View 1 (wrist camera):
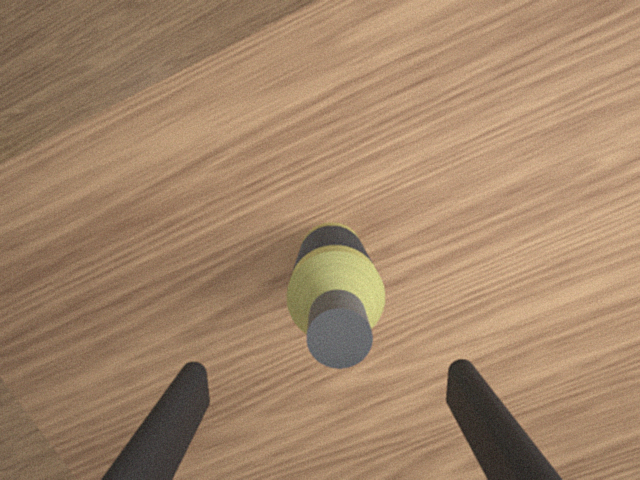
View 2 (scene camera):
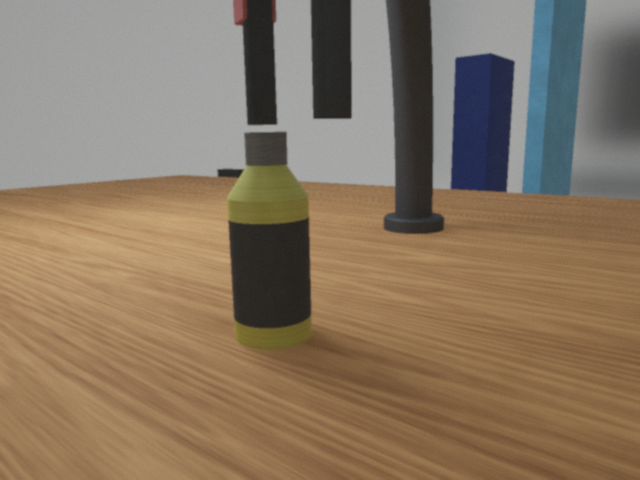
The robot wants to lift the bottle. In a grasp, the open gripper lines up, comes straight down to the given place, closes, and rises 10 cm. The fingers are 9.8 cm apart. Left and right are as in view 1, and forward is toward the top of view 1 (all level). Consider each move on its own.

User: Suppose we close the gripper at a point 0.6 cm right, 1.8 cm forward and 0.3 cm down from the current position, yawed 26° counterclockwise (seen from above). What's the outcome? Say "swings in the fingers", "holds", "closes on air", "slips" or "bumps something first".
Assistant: closes on air

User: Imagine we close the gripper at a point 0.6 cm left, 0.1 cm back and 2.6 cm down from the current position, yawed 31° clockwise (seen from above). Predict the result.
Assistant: It slips out as the fingers close.

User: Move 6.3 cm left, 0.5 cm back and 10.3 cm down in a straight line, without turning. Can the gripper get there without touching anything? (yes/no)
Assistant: no
